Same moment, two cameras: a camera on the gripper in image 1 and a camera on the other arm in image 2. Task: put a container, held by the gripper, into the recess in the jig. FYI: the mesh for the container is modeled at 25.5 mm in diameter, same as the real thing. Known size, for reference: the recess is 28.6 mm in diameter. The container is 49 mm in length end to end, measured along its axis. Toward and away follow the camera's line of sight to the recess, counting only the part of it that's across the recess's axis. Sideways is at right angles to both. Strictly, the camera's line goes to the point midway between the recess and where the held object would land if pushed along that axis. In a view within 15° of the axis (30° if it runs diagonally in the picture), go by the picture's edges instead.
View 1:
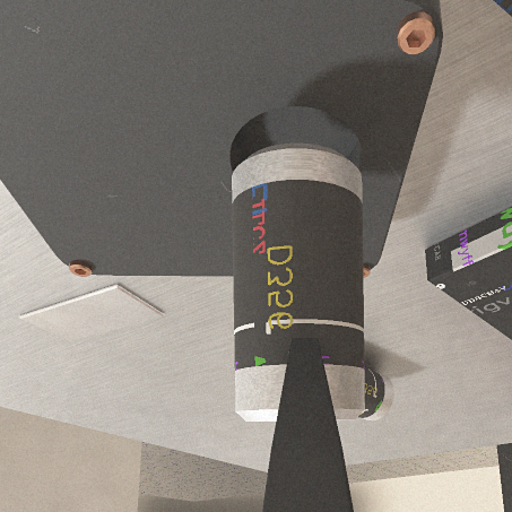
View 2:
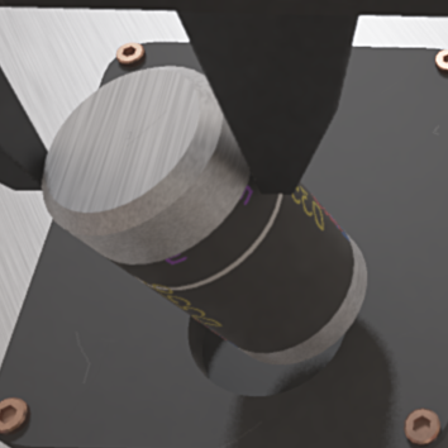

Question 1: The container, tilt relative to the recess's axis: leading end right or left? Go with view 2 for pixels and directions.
Right
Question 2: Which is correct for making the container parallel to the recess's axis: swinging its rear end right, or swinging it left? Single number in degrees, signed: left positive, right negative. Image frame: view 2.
-14
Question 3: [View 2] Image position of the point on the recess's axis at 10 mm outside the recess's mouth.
(255, 295)
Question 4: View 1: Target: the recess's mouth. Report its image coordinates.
(296, 163)
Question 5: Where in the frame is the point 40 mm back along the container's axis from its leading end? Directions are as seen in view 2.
(164, 175)
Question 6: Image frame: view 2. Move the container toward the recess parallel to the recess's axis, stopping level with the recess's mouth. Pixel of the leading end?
(312, 319)
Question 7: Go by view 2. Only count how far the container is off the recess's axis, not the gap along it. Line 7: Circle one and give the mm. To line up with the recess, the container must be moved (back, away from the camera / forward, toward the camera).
Back, away from the camera, 4.1 mm
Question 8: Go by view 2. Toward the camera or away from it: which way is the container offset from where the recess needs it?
Toward
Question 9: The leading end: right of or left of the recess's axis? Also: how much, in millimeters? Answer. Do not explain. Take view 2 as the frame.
Right, 6.8 mm
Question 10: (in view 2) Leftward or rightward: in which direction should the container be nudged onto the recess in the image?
Leftward
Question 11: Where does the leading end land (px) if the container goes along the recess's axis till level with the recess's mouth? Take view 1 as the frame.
(296, 133)
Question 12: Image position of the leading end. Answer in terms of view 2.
(302, 297)
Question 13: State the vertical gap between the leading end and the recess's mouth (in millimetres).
9.4 mm
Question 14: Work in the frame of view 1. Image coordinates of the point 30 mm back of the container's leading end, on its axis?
(299, 325)
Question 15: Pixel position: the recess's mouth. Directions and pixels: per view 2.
(268, 319)
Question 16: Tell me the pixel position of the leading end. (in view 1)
(296, 172)
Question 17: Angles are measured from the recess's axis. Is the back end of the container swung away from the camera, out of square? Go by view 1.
Yes
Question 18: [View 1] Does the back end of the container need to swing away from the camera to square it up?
No
